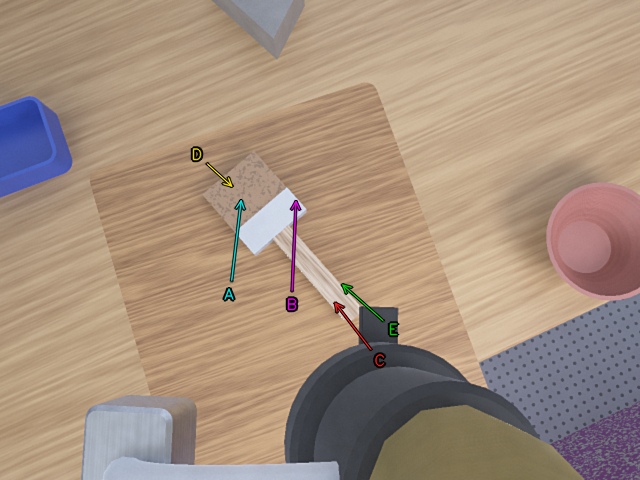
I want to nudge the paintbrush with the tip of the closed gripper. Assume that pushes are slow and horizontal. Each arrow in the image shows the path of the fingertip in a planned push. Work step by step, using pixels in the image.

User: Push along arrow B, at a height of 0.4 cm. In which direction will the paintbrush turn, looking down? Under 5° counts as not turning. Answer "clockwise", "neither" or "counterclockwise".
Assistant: Center of mass: (276, 227)
Path: (292, 290) to (296, 201)
Looking along the push, its line passes 1.6 cm right of the center of mass.
Pushing on the right turns it counterclockwise.
Answer: counterclockwise
